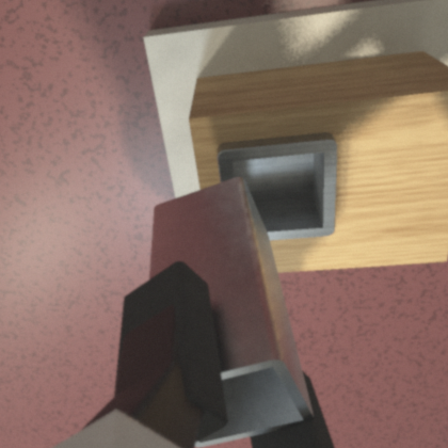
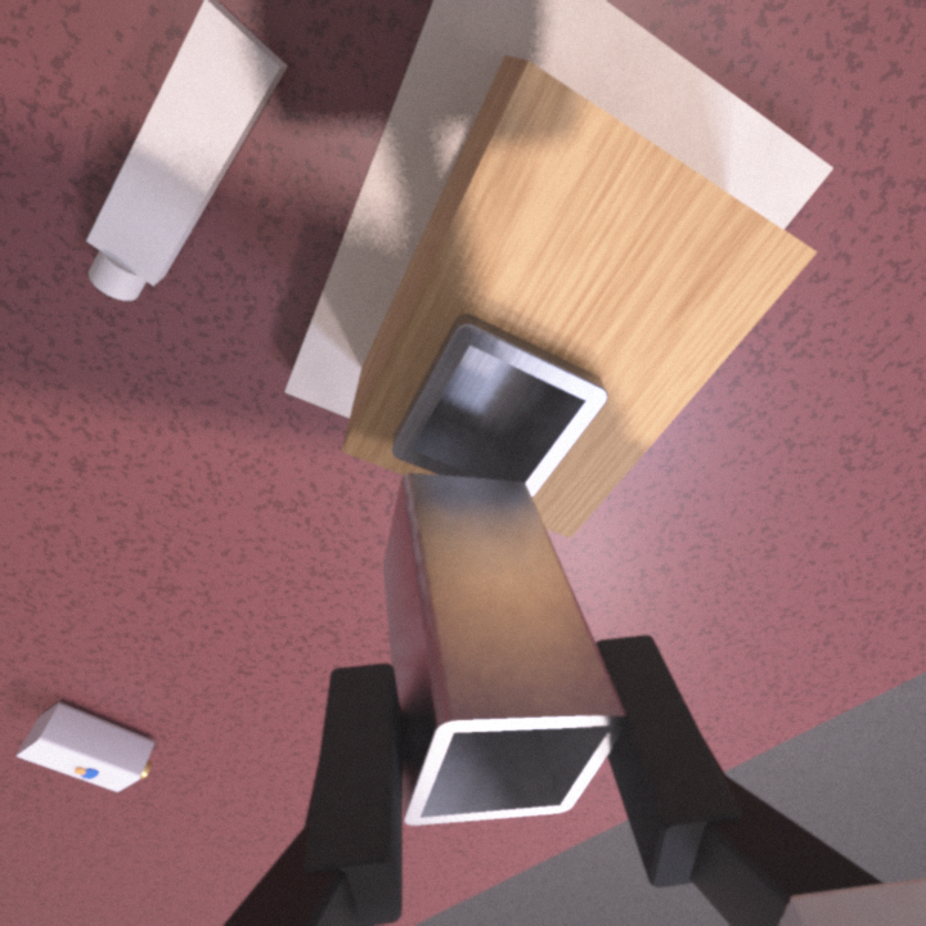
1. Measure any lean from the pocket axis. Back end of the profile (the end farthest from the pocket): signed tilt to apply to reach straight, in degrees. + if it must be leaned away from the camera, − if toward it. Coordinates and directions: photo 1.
-6.8°
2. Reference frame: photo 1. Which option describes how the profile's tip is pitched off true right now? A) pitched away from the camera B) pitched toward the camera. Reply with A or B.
B
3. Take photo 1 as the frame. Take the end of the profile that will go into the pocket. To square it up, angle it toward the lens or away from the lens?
Away from the lens
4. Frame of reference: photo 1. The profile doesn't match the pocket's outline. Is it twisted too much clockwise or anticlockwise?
anticlockwise
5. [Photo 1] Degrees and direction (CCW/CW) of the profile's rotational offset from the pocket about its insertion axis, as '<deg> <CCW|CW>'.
14.1 CCW
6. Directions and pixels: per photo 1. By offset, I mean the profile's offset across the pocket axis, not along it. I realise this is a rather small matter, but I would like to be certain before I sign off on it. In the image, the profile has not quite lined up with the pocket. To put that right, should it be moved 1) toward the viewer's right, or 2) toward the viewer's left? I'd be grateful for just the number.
1
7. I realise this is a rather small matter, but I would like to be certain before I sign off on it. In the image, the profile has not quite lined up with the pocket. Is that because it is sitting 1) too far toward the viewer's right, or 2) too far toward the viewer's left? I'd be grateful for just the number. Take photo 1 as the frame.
2
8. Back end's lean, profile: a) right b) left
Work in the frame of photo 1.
a
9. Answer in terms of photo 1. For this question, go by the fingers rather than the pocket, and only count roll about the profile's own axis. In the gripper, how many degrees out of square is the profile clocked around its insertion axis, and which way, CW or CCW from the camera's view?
15.6° CW
